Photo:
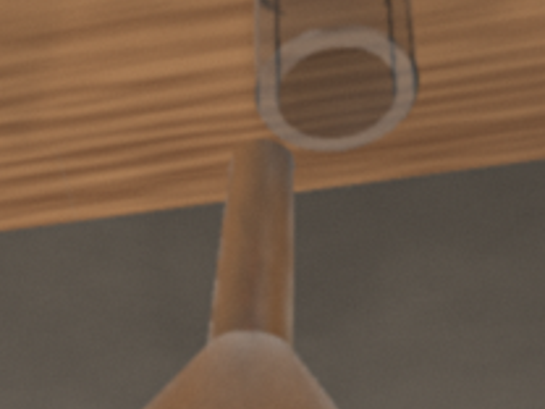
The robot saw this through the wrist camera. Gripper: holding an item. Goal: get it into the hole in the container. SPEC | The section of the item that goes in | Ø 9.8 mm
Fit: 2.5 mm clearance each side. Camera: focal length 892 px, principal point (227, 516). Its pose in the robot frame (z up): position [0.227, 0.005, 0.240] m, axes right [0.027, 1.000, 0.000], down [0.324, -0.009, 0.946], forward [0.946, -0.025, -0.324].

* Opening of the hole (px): (336, 95)
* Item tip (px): (262, 162)
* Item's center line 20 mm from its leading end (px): (253, 301)
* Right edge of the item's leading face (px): (294, 161)
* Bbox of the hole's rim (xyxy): [277, 46, 397, 138]
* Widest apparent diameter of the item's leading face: 63 px
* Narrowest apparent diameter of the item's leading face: 44 px
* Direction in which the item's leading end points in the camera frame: [0.07, -0.94, 0.33]
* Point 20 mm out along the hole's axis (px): (343, 231)
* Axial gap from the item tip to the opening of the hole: 7.8 mm
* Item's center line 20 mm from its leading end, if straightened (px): (264, 302)
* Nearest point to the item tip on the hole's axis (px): (339, 146)
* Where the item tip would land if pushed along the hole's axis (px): (261, 111)
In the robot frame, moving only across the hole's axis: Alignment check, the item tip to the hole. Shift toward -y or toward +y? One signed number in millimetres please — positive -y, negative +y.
-9.3
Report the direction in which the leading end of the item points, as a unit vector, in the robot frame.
[0.01, 0.07, -1.00]
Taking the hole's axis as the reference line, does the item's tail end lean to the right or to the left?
Left
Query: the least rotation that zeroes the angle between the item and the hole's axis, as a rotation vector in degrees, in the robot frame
[-4, 0, 0]
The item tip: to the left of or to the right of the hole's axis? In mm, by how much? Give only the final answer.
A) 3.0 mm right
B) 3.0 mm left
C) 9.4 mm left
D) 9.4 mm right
C
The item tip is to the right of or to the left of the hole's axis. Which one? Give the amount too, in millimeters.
Left, 9.4 mm
